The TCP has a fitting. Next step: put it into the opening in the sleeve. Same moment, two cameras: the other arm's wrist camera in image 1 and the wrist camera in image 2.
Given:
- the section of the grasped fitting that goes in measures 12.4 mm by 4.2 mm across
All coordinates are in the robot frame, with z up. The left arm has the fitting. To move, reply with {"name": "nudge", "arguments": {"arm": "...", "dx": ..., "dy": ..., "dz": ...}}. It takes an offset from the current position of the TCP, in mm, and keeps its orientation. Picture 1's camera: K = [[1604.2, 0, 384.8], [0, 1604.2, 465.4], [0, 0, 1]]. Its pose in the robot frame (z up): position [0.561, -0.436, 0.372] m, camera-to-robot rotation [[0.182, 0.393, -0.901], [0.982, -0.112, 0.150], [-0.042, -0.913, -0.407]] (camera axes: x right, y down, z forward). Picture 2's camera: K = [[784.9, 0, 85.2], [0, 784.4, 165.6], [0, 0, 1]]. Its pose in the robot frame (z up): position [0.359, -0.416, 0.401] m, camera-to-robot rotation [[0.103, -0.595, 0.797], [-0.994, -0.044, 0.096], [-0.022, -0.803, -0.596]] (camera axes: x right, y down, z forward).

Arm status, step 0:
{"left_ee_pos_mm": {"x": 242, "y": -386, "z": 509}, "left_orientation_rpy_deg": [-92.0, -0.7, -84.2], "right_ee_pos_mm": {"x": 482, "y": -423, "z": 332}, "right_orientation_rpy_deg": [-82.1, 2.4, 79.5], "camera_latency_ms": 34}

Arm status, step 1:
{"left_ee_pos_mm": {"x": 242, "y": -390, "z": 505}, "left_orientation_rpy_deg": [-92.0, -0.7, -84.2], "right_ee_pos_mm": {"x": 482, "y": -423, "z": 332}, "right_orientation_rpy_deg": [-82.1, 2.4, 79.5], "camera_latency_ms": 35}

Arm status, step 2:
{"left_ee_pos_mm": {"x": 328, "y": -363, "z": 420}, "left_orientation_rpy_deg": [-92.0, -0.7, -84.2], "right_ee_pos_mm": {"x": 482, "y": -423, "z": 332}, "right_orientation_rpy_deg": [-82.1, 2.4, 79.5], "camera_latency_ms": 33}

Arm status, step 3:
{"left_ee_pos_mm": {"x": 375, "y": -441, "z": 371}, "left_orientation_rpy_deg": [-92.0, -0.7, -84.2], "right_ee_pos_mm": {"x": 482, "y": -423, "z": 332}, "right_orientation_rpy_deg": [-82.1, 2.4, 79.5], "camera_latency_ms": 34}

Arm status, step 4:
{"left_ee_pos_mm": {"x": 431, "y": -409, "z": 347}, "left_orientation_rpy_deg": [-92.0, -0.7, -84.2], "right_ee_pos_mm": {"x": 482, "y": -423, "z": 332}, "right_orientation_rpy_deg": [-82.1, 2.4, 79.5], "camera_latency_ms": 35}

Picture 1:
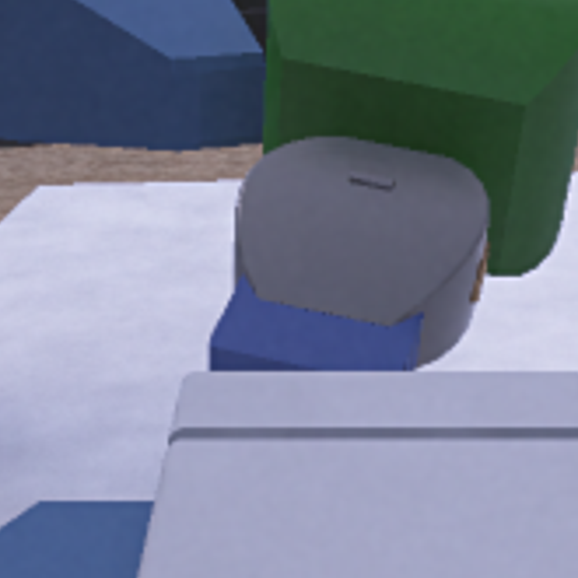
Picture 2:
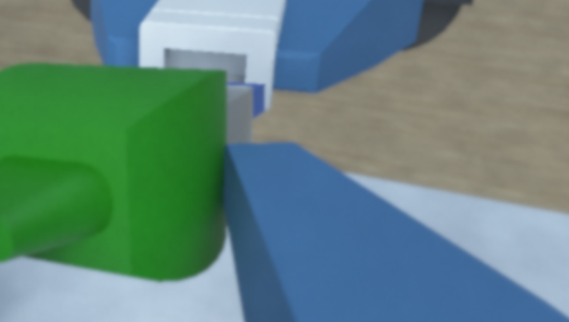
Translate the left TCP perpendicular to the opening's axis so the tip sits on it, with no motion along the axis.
{"name": "nudge", "arguments": {"arm": "left", "dx": 1, "dy": 5, "dz": 0}}
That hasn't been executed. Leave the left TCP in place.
{"name": "nudge", "arguments": {"arm": "left", "dx": 0, "dy": 0, "dz": 0}}
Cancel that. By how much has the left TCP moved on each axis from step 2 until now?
{"x": 103, "y": -46, "z": -73}
